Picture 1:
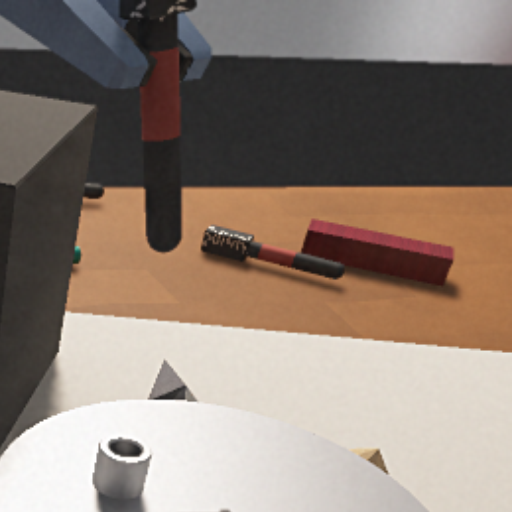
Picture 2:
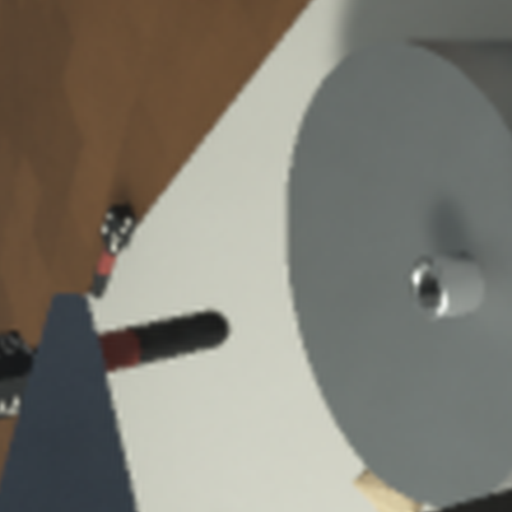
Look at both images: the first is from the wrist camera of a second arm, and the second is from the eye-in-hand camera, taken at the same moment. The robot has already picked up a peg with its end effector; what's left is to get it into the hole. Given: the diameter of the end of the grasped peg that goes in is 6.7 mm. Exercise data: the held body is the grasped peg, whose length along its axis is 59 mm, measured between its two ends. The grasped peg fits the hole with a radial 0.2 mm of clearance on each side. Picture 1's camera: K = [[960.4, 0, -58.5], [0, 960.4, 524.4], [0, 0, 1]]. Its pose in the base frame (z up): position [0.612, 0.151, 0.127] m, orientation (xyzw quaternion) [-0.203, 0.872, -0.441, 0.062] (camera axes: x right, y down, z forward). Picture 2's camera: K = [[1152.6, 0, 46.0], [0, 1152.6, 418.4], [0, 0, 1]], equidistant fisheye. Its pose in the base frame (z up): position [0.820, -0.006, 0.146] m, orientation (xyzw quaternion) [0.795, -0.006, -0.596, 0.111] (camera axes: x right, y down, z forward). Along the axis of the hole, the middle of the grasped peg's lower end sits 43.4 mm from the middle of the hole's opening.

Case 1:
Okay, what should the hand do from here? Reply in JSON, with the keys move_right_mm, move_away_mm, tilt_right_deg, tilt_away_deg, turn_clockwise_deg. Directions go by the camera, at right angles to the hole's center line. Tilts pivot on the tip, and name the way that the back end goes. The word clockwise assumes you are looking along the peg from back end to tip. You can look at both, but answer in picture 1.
{"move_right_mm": 0.7, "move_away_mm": -0.6, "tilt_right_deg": 14, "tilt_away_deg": -3, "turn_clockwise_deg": 0}
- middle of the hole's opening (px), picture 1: (125, 447)
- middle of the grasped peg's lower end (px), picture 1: (164, 251)
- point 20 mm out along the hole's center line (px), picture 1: (144, 364)
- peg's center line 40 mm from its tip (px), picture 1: (157, 14)
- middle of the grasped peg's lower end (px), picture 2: (225, 325)
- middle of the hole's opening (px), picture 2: (426, 288)
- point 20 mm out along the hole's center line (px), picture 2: (337, 303)
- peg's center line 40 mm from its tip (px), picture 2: (26, 370)
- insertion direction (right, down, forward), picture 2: [0.95, -0.18, 0.26]
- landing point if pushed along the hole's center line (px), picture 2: (428, 291)
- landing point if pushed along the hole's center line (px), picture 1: (122, 445)
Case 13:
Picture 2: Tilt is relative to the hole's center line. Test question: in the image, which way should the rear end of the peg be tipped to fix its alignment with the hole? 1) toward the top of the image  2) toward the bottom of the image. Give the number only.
1
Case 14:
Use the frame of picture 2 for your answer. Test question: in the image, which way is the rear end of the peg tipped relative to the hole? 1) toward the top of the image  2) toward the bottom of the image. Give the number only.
2
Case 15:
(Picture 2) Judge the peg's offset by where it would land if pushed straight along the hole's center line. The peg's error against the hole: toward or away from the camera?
Toward
